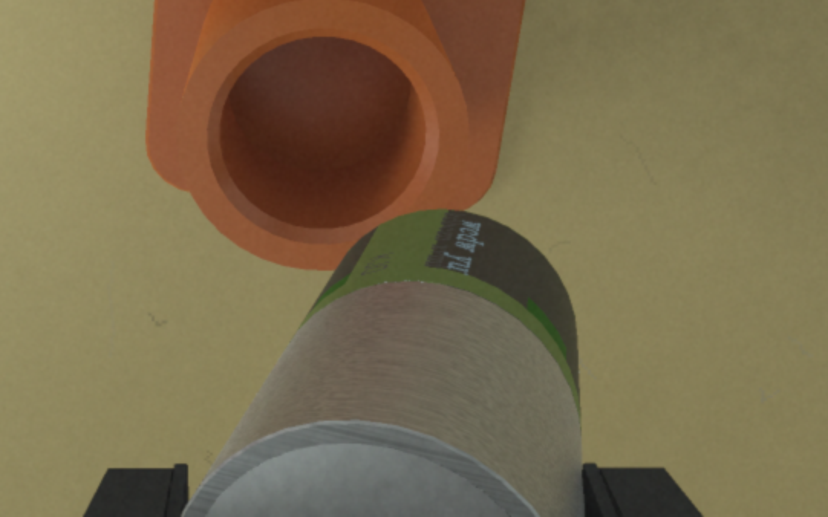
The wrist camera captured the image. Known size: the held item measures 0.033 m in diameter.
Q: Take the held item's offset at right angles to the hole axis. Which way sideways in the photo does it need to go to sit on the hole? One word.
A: left

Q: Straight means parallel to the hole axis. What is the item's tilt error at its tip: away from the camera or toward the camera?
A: The tip is off by 12° away from the camera.

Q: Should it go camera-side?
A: Yes.

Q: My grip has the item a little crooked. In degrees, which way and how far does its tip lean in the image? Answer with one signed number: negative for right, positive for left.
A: -12°

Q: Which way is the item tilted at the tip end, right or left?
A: Right

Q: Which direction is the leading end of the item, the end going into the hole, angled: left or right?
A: right
